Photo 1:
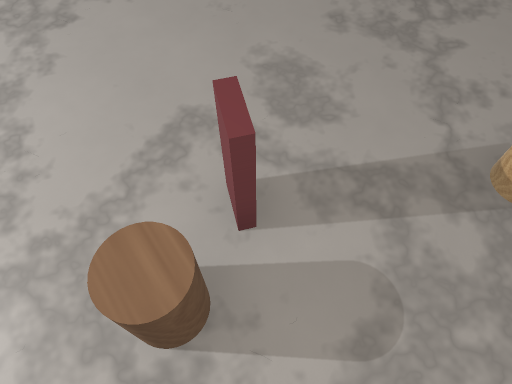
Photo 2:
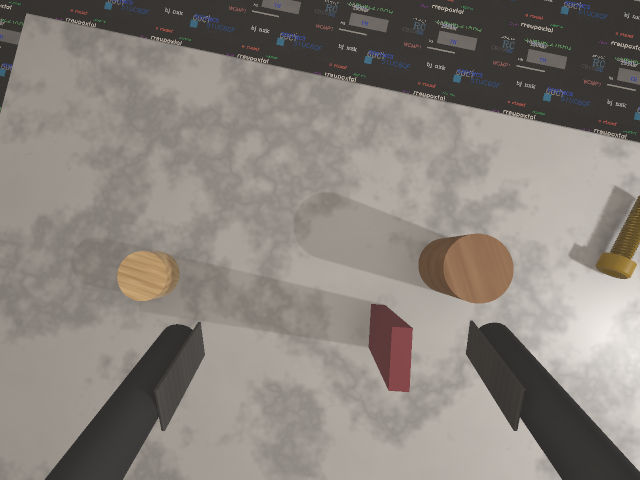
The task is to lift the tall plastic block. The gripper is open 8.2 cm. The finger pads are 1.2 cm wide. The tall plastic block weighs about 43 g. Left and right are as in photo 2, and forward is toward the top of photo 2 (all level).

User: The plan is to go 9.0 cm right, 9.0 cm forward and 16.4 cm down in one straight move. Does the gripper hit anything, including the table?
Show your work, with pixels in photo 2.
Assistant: Path of the gripper's tip: [334, 337] to [444, 172]
Height above the table: 20.5 cm to 4.1 cm
Nothing is in the way.
Answer: No
